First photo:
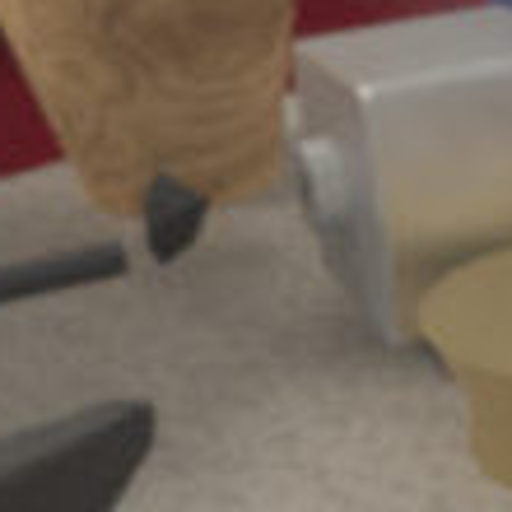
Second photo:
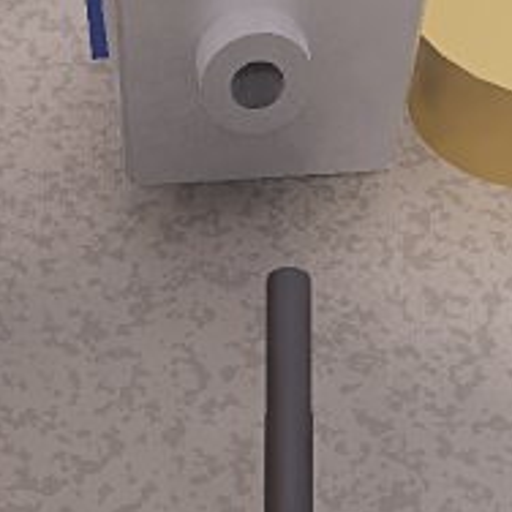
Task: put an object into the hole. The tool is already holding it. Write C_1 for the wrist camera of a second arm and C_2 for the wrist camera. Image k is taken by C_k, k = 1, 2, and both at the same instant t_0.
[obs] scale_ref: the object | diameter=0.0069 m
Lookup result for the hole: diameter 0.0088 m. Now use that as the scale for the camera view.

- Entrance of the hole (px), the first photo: (305, 190)
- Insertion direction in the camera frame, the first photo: [0.93, -0.23, 0.27]
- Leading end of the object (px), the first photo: (123, 256)

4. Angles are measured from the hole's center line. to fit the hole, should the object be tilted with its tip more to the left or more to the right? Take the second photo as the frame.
left

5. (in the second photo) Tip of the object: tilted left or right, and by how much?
Right by 10°
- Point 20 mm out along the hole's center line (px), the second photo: (276, 177)
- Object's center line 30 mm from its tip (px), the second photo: (288, 454)

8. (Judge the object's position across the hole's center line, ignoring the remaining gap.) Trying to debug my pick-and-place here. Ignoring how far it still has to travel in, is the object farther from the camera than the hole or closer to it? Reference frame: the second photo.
Farther
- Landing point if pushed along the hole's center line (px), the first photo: (308, 216)
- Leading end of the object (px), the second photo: (288, 281)
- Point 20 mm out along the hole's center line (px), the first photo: (202, 212)
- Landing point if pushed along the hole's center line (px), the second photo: (254, 114)
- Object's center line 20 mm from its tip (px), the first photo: (15, 281)
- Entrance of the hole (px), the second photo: (257, 85)
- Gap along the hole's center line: 0.0357 m

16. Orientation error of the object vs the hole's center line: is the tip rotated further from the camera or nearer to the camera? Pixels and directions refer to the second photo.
Nearer

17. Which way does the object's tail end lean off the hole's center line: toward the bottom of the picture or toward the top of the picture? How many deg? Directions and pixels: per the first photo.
Down, 1°

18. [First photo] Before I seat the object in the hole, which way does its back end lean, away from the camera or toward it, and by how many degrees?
Away from the camera, by 10 degrees.
